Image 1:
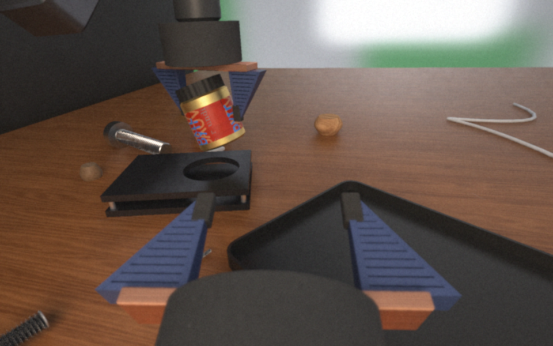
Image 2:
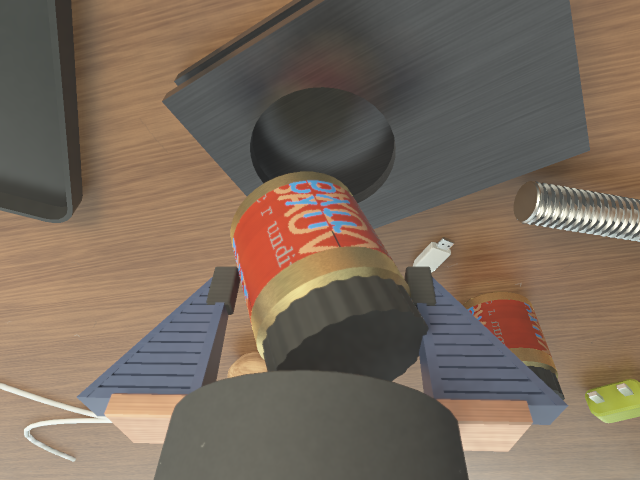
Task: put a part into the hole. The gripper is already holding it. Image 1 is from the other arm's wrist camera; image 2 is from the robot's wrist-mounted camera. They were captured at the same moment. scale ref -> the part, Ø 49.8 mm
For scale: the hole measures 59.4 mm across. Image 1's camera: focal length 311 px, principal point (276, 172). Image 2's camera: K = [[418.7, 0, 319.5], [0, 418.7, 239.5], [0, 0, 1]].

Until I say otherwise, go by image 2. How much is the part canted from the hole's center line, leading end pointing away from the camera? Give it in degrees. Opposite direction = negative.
5
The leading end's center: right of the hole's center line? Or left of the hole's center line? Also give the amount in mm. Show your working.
Leading end at (294, 223), hole at (322, 156)
Gap along the axis ≈ 26.4 mm
Pushed straight in, it lands at (298, 181)
Its miss has a component of 21.4 px left
Scale that way ≈ 2.38 px/mm
Offset = 21.4 / 2.38 = 9.0 mm
=> Left, 9.0 mm
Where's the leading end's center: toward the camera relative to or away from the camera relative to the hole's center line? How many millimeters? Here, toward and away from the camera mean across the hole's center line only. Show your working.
Image 2: leading end at (294, 223), hole at (322, 156)
Image 1: leading end at (223, 141), hole at (211, 168)
Let g be the gap along the axis, d the offset away from image 2's camera, and s the offset to the right in image 2
s ≈ -9.0 mm
In image 2 it looks 26.1 mm out along the axis: 0.57 g + 0.82 d + 0.04 s = 26.1
In image 1 it looks 25.3 mm out along the axis: 0.91 g + 0.28 d + 0.29 s = 25.3
Solving: g = 26.4 mm, d = 13.9 mm
=> Away, 13.9 mm
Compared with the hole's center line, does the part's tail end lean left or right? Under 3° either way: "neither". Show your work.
Leading end at (294, 223)
50 mm back along its center line: (337, 325)
If it were straight, that would be at (281, 336)
The difference has a component of 54.5 px right
At about 3.27 px/mm, that's 54.5 / 3.27 = 16.7 mm
Its tail end leans asin(16.7 / 50) = 20° that way, so its leading end points left
=> Right
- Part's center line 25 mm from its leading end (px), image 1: (214, 119)
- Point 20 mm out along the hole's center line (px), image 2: (320, 187)
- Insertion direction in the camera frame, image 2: [0.04, -0.72, 0.69]
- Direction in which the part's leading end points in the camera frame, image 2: [-0.31, -0.65, 0.69]
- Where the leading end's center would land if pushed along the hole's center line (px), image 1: (226, 164)
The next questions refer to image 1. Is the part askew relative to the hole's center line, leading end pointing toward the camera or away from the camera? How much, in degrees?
Toward, 11°
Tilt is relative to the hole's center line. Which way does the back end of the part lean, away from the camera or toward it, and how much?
Away from the camera, 11 degrees.
